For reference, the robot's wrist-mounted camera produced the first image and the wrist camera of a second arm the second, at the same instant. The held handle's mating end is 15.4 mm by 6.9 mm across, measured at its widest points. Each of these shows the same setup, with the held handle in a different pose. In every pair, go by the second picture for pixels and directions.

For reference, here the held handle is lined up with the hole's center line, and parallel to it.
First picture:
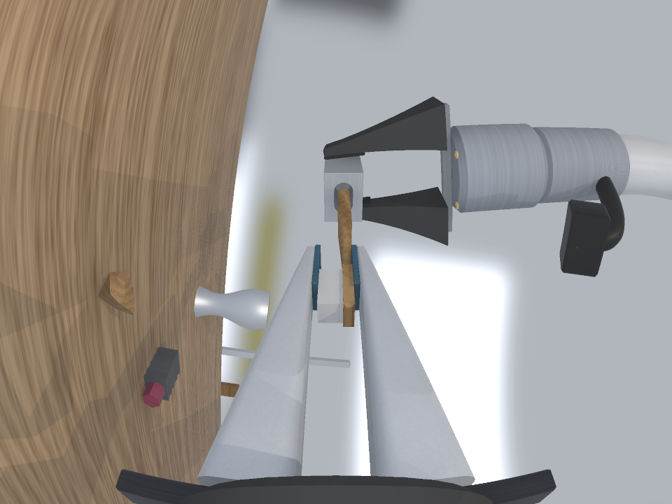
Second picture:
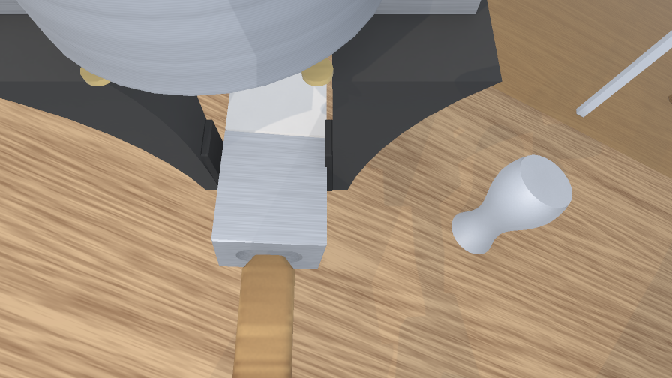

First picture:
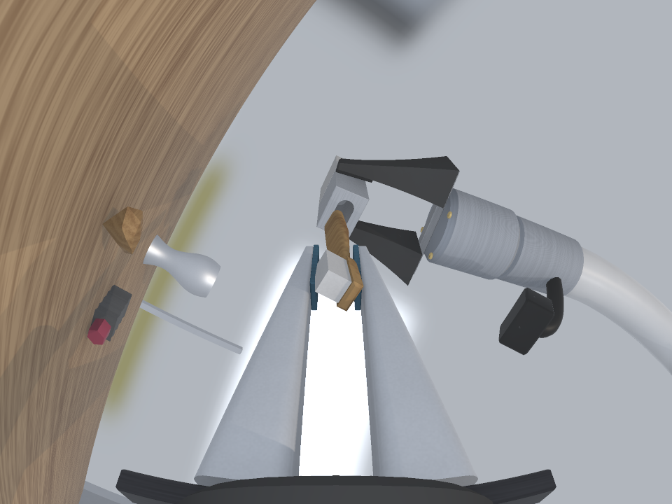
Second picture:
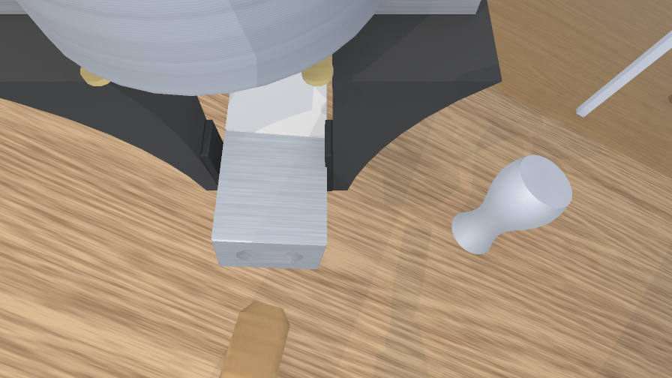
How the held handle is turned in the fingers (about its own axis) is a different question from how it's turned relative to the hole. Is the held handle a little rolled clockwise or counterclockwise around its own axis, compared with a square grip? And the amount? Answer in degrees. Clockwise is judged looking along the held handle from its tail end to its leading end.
Clockwise, 30.6°
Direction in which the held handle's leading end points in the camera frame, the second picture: [0.21, -0.87, 0.45]
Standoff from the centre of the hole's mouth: 13 mm
